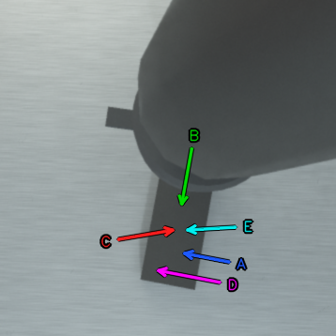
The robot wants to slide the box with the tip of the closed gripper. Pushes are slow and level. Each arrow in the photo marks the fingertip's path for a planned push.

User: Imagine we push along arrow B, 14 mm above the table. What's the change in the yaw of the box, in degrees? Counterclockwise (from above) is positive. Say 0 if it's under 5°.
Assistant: 0
